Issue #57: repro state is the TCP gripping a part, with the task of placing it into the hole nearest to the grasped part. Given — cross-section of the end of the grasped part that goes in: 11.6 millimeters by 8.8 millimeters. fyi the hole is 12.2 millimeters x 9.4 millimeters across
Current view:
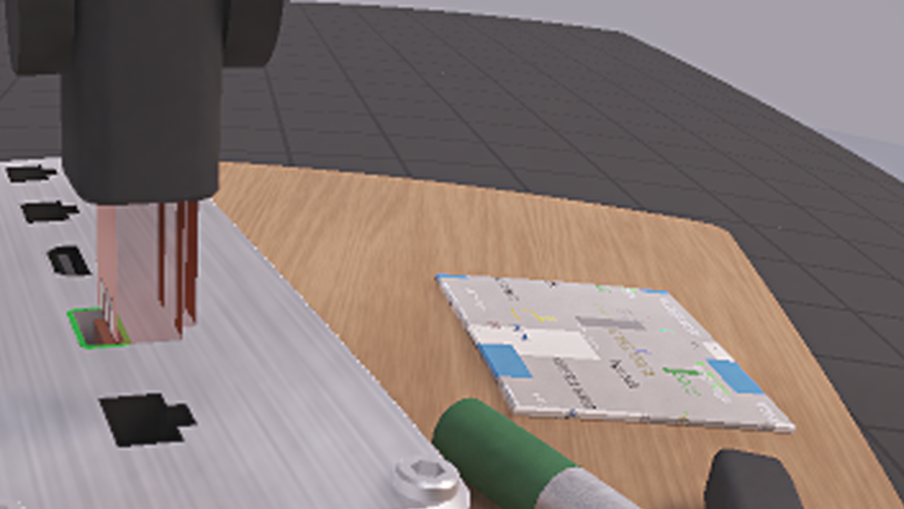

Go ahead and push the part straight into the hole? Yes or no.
Yes. It's lined up and straight, so slide it straight in.
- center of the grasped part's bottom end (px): (138,322)
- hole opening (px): (140,418)
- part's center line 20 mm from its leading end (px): (138,135)
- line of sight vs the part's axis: 68°
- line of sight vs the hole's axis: 63°
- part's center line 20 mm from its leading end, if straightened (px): (136,135)
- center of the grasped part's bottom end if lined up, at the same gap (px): (139,322)
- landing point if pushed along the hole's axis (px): (139,419)
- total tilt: 0°
